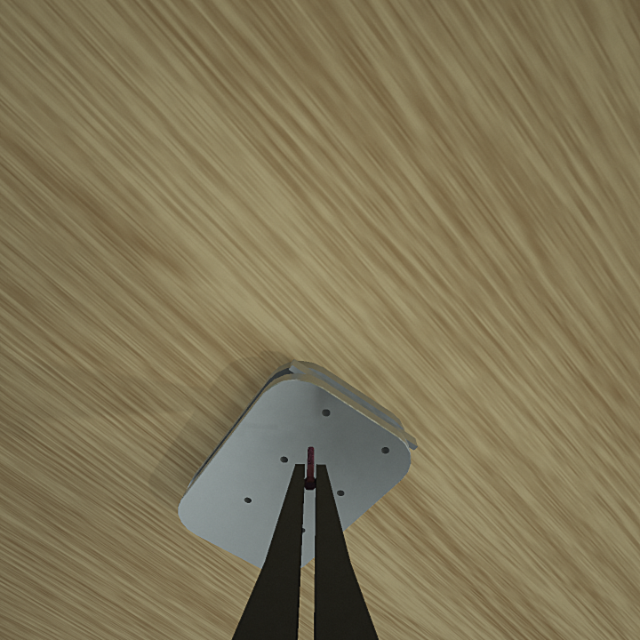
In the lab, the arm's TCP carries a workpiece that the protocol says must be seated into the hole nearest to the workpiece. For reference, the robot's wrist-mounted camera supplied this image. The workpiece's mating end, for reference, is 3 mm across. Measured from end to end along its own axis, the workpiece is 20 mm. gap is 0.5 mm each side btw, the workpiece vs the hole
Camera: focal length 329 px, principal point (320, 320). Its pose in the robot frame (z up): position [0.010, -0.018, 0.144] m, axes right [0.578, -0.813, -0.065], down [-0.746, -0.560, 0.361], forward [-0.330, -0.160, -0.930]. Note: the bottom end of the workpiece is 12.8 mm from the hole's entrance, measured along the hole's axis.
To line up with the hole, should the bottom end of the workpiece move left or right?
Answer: Right

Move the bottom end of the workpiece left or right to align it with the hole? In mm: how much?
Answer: 5.1 mm right

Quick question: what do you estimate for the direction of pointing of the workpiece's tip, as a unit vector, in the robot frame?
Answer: [-0.04, 0.06, -1.00]

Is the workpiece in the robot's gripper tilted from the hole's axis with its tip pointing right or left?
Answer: Left

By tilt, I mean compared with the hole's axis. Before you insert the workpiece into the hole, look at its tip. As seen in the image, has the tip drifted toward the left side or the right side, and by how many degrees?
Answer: The left side, 4 degrees

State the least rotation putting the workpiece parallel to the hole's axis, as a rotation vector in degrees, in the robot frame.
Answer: [-4, -2, 0]

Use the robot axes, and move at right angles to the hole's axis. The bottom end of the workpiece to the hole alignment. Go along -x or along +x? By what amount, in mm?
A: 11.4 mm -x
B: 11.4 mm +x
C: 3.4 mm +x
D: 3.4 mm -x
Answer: B

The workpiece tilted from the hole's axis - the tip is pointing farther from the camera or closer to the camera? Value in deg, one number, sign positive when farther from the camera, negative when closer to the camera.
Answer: 0

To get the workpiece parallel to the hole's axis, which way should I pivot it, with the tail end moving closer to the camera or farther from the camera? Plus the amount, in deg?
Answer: 0 degrees

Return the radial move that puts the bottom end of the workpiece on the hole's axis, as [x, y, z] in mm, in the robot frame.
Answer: [11.4, 0.8, 0.0]

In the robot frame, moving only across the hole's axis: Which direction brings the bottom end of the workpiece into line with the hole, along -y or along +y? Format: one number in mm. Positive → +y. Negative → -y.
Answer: 0.8

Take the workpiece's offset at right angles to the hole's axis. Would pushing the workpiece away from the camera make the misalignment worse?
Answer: Yes
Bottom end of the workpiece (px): (311, 448)
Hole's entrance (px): (326, 412)
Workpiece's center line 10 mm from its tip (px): (310, 466)
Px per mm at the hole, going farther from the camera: 1.8
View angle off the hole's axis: 37 degrees
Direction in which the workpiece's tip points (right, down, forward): [-0.01, -0.37, 0.93]
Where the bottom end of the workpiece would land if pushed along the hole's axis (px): (313, 429)
